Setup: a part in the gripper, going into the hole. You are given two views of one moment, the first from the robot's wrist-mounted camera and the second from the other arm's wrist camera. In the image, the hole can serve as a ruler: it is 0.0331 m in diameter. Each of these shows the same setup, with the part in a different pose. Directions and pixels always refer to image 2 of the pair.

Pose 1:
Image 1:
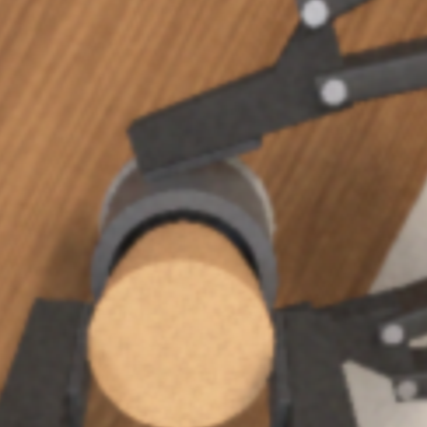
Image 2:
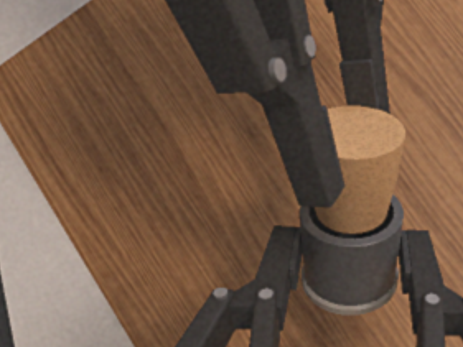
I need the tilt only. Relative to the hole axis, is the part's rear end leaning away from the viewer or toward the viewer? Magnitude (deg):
0.0°
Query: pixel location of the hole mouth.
(351, 210)
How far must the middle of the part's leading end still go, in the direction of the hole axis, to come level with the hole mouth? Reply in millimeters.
0.1 mm

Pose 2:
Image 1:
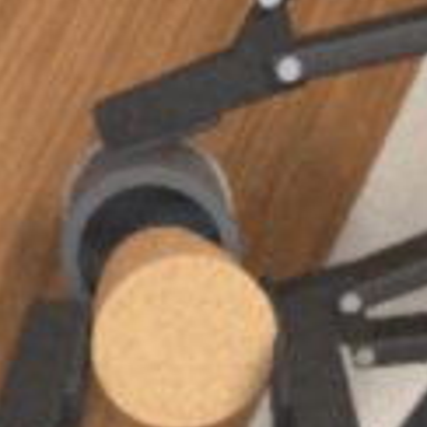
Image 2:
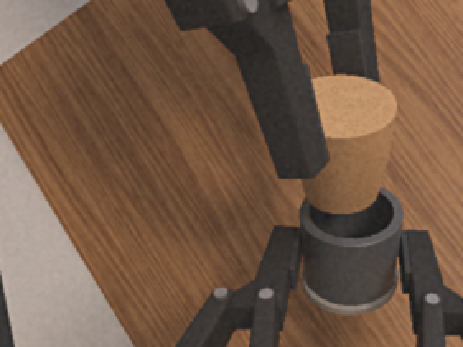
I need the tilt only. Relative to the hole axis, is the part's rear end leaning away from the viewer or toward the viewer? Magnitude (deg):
Toward, 5.4°
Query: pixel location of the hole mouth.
(351, 210)
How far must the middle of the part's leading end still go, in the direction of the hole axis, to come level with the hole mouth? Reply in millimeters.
11.1 mm
